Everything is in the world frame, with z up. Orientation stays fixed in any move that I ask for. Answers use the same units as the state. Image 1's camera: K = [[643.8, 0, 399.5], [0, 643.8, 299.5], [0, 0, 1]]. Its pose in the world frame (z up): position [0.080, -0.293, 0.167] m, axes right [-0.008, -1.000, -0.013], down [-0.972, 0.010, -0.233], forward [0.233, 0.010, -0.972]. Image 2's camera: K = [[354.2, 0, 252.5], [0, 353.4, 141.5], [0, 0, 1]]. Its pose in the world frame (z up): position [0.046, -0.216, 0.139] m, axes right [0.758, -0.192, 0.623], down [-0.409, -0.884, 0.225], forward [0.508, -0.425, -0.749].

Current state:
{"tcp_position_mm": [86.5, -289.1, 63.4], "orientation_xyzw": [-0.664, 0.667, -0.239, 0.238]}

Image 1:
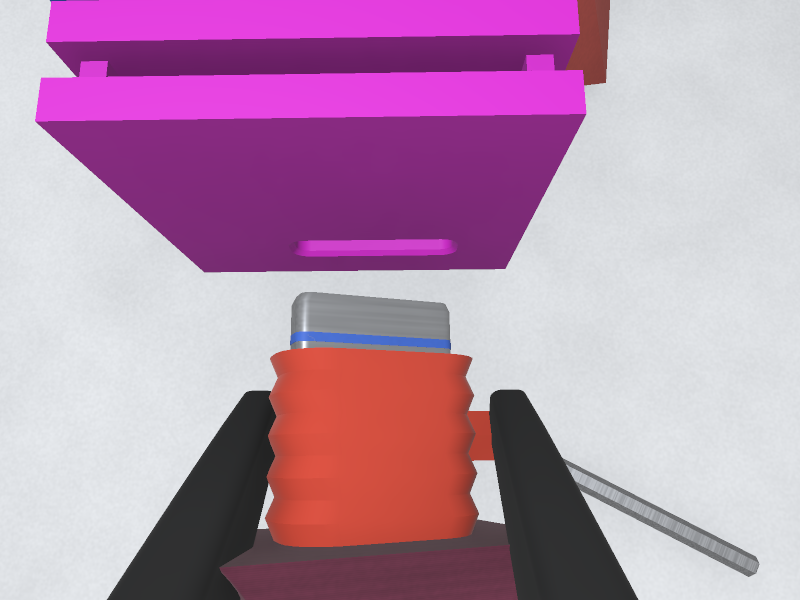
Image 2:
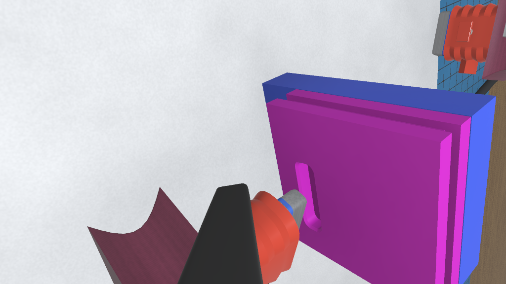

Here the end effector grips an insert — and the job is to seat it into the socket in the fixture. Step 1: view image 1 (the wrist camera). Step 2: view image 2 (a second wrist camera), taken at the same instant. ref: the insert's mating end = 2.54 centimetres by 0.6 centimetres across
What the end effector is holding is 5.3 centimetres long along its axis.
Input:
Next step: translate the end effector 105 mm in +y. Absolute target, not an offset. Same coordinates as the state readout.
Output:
[86.5, -184.1, 63.4]
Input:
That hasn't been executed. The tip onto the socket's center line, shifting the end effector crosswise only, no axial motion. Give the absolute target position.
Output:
[86.5, -289.1, 60.3]
